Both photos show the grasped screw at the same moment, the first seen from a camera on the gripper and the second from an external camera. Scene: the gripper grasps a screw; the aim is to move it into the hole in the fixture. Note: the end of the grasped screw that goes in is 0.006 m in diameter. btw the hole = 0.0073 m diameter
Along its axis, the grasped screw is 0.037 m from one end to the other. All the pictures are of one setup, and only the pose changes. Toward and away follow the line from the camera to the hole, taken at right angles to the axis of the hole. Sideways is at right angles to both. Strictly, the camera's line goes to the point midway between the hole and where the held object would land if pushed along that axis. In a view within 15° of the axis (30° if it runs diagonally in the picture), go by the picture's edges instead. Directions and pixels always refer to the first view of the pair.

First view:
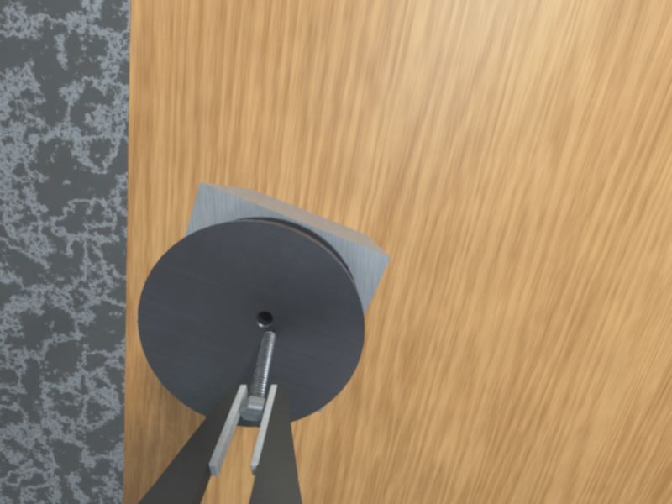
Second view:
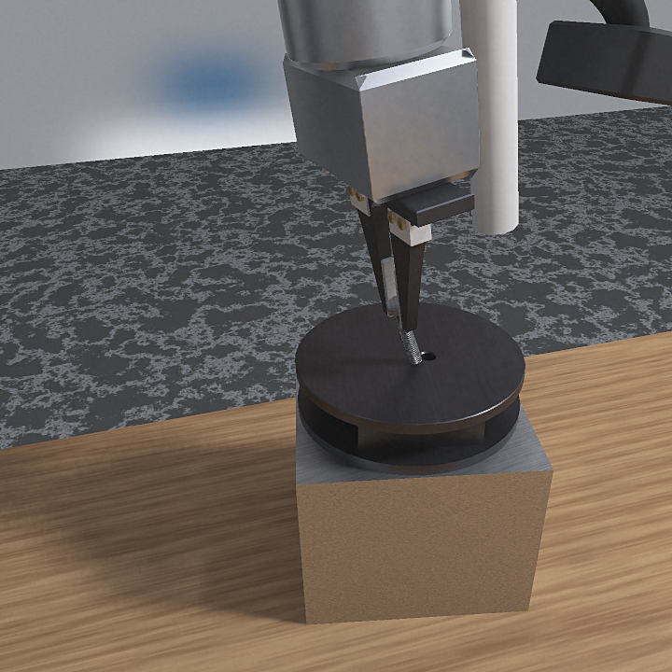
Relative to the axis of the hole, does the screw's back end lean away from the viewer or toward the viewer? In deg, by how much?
away, 17°
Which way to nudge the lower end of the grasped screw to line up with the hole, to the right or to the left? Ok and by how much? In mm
left, 5.6 mm
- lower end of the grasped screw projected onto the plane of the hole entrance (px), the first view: [270, 334]

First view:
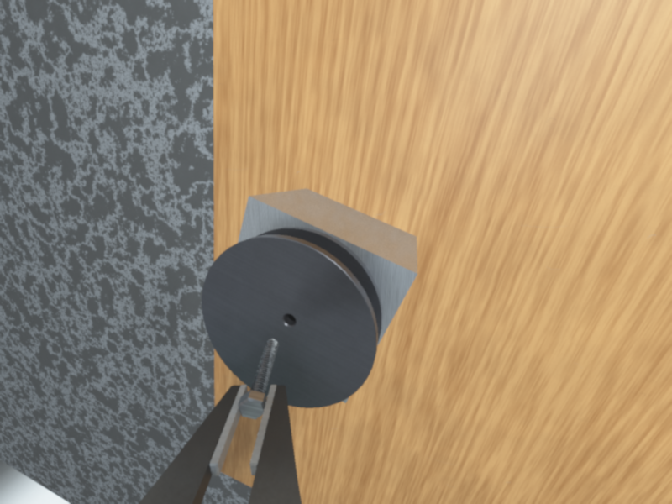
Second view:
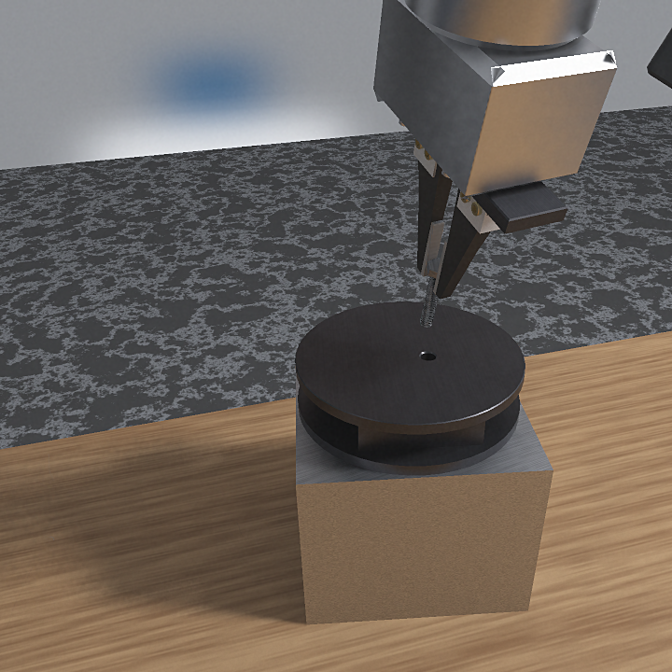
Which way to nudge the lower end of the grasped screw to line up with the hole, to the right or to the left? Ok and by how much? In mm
left, 1.2 mm
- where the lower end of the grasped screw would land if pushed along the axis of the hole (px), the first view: [289, 323]

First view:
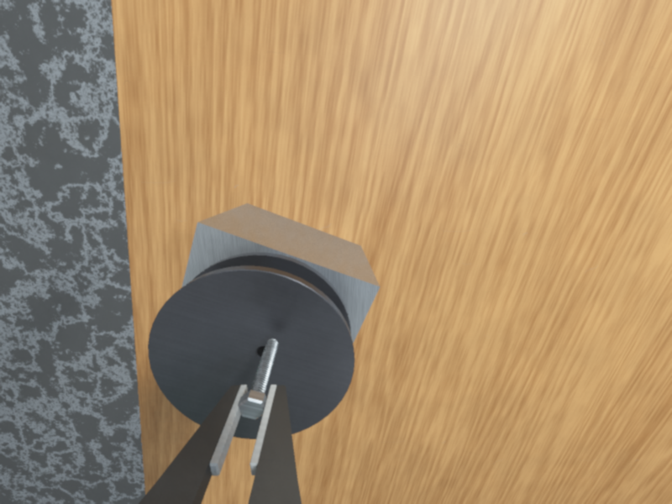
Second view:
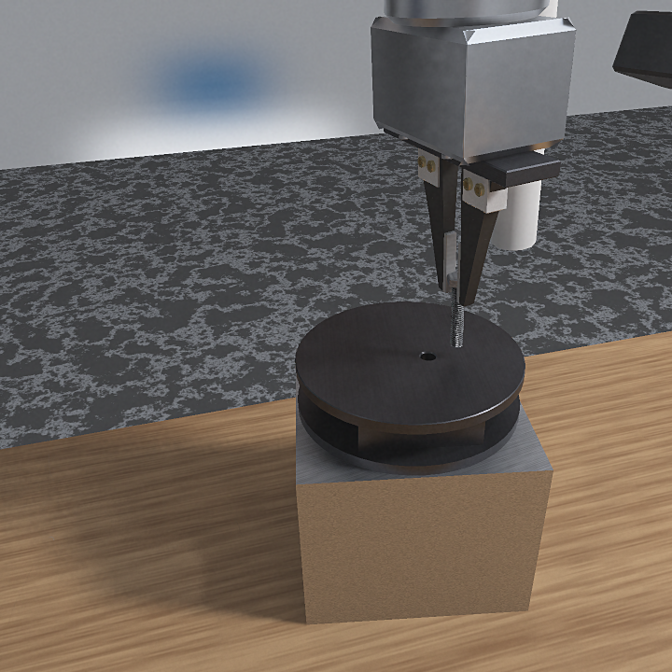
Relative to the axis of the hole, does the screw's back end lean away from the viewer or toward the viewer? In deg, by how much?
away, 2°
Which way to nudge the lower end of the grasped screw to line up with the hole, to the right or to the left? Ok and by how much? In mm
left, 2.9 mm
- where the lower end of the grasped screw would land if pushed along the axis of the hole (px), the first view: [275, 334]

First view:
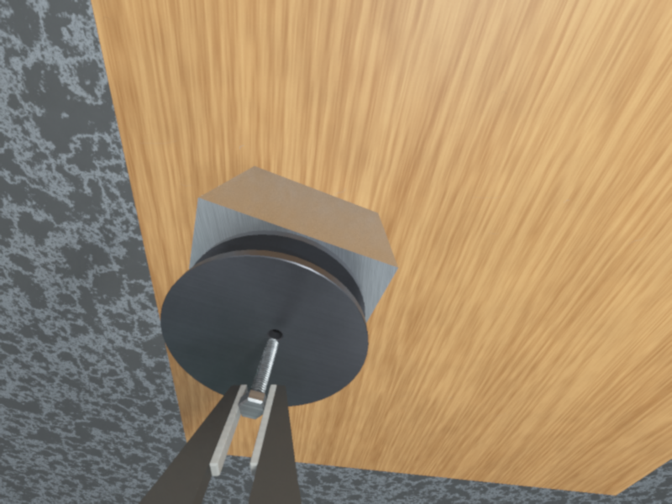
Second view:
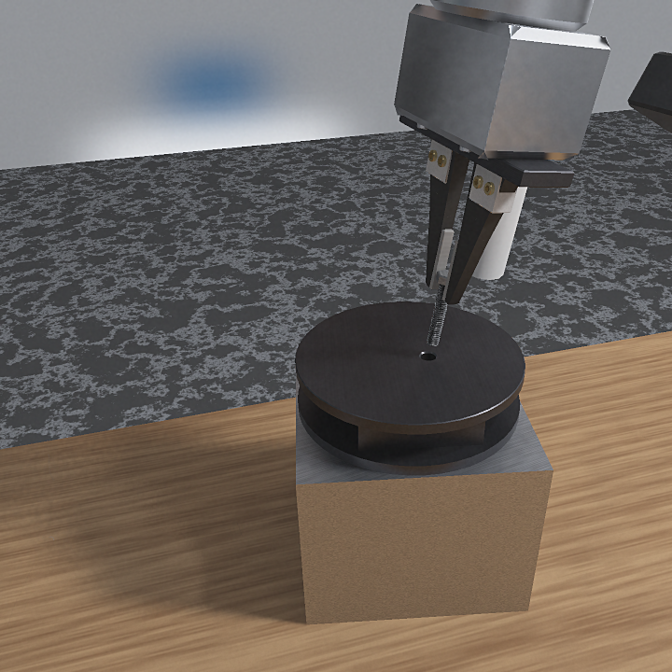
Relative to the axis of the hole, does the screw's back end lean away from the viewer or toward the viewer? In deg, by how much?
toward, 9°
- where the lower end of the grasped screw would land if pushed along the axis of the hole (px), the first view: [275, 333]

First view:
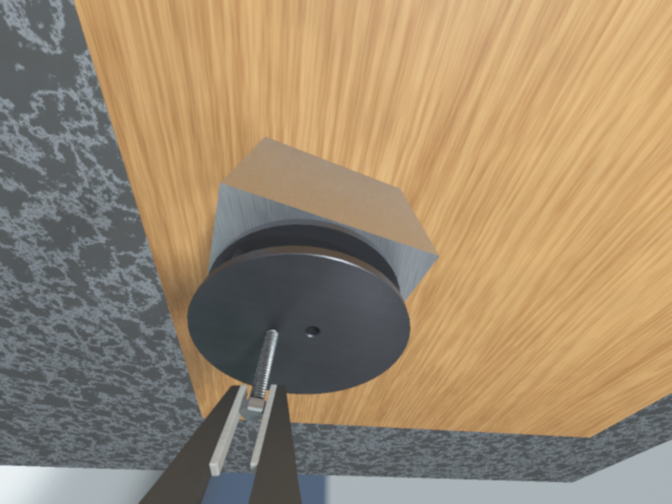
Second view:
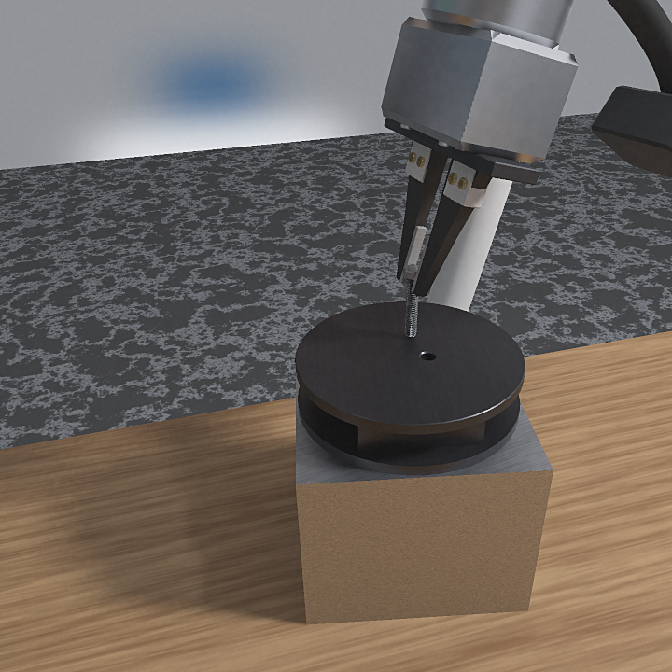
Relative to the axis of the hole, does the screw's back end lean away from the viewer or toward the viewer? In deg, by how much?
toward, 1°
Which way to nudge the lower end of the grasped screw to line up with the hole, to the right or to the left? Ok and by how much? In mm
right, 19.1 mm
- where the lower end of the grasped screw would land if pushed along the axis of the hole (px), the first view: [273, 330]

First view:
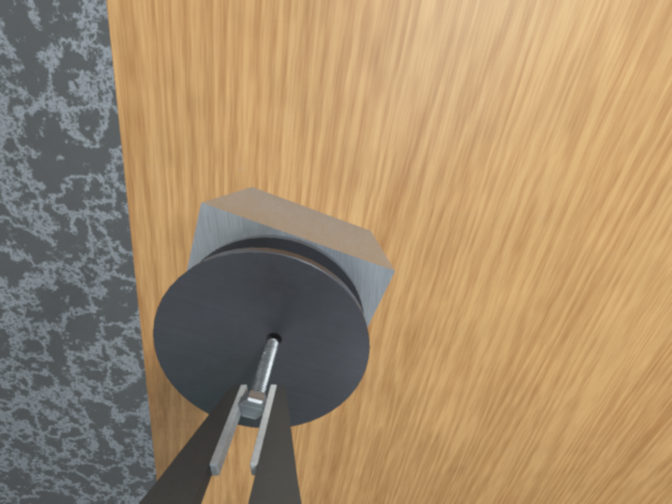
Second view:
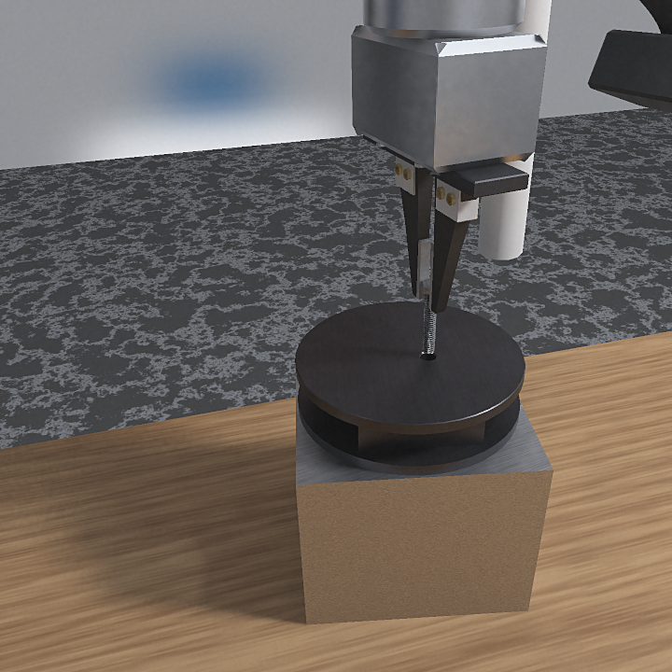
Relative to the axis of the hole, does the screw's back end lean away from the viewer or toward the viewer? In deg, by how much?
0°
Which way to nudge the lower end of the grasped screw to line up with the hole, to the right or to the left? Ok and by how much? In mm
0.0 mm
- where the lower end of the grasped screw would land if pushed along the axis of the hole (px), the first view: [273, 339]
